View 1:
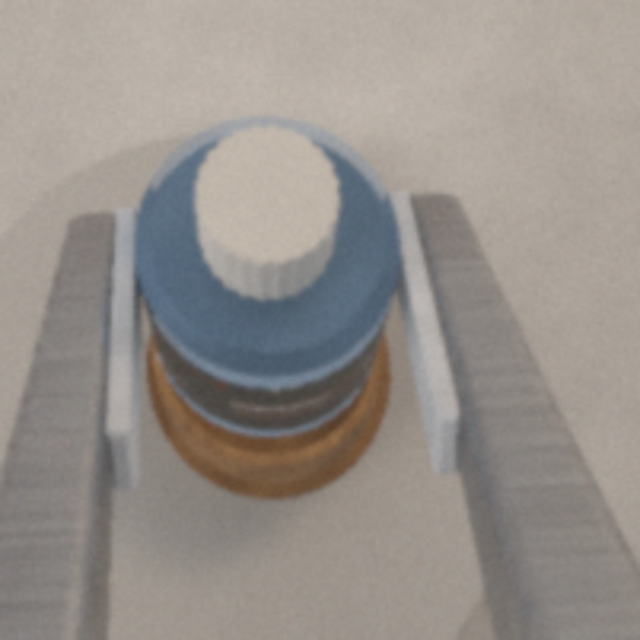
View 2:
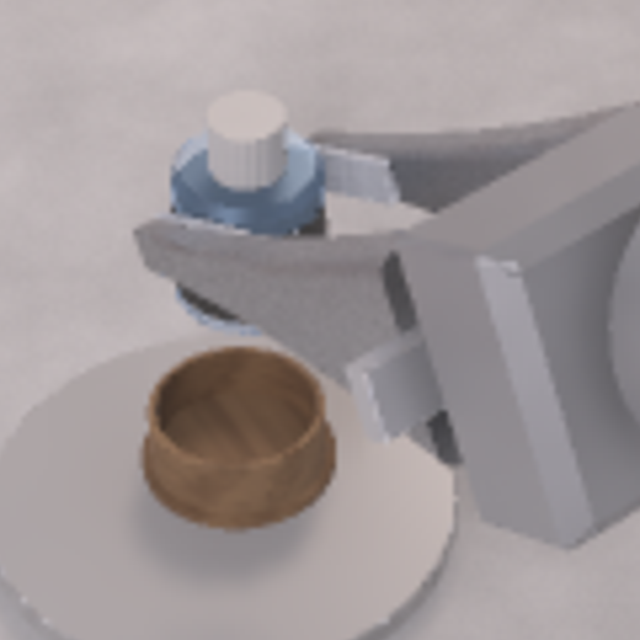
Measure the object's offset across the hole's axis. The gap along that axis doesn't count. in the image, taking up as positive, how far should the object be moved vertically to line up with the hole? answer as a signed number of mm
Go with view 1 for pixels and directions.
+8.0 mm
